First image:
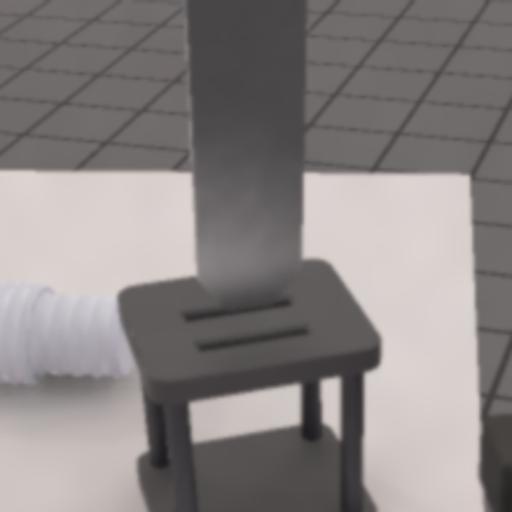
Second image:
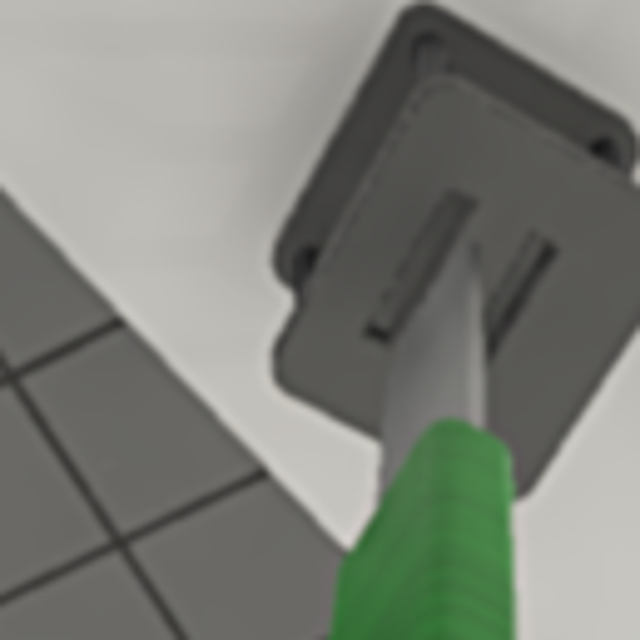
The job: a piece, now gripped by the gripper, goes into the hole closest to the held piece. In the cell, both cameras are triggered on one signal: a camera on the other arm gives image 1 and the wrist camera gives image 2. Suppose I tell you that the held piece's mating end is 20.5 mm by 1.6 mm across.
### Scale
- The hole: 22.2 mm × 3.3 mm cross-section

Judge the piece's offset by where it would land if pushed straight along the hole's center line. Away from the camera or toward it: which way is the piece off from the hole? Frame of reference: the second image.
away
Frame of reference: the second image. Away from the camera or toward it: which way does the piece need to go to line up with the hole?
toward
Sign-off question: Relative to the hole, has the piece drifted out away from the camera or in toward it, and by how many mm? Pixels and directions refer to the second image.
Out away from the camera, 1.3 mm
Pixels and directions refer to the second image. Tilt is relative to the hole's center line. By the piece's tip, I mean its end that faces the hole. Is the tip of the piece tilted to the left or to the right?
The tip is tilted to the right.
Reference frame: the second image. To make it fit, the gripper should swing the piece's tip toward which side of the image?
Left
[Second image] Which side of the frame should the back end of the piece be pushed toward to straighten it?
Right
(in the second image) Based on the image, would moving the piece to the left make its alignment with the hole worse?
No
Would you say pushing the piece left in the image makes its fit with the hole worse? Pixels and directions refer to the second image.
No
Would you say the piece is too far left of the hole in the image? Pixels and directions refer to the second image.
No
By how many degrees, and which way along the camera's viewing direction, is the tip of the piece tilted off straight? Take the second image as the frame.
3.0° away from the camera
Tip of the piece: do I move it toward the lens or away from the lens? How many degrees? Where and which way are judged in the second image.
Toward the lens, 3.0°
